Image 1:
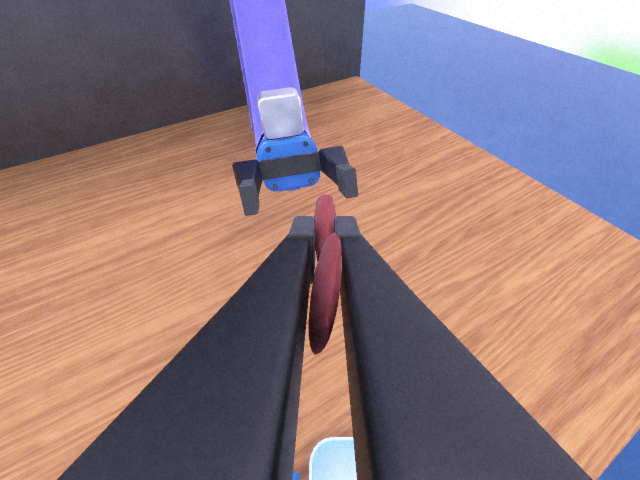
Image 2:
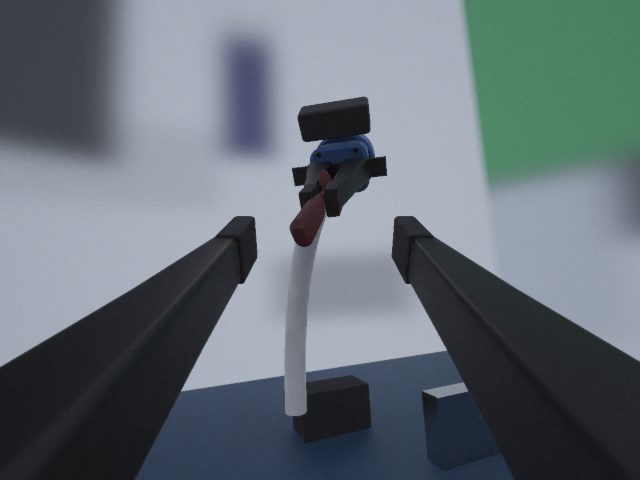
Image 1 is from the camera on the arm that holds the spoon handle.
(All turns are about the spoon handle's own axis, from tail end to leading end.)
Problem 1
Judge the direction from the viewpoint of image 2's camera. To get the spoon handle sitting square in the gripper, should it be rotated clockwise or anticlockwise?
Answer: Clockwise

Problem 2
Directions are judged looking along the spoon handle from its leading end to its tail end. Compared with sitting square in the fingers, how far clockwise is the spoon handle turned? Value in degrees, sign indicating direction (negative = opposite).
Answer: -13

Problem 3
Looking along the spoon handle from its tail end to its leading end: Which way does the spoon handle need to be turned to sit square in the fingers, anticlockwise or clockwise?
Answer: Anticlockwise

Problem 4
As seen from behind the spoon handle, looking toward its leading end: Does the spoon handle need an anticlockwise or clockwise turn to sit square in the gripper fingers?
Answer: Anticlockwise
